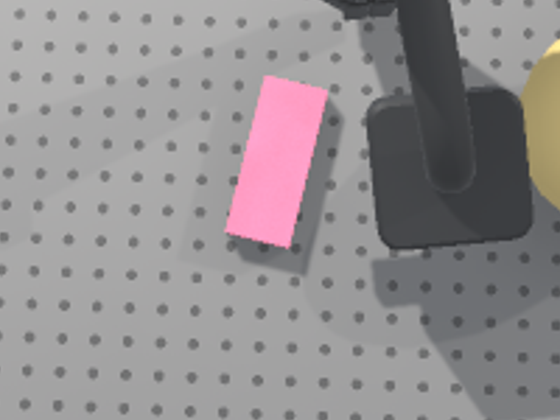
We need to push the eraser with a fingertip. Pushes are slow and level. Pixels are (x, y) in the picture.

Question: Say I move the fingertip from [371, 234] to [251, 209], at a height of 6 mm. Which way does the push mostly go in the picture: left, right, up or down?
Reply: left

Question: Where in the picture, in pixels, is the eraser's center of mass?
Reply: [277, 162]

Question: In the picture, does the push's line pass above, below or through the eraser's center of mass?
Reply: Below it

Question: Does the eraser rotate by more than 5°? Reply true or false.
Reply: true
